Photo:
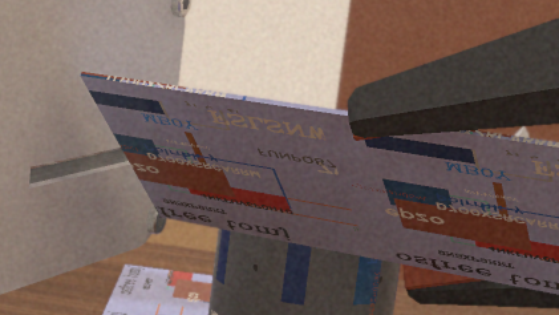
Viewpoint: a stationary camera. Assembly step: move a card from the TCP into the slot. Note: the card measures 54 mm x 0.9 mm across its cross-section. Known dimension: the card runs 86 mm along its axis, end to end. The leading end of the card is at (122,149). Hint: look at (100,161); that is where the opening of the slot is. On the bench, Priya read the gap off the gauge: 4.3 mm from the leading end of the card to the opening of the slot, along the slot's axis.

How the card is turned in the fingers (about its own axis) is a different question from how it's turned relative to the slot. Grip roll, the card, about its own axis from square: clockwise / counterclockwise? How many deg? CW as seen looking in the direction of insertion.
0 deg

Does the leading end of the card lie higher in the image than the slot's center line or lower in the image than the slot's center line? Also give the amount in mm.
higher, 3.2 mm

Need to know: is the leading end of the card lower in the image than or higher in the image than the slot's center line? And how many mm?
higher, 3.2 mm

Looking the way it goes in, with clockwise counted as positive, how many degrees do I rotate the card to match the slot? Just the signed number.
-36

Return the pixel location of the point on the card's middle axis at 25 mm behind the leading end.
(244,170)

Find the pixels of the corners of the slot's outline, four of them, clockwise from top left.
(32,169), (160,141), (158,154), (30,185)

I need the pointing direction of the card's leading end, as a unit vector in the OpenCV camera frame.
[-0.84, -0.18, 0.51]

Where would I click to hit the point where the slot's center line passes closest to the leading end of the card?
(120,165)

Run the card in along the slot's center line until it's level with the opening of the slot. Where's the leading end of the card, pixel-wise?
(102,145)
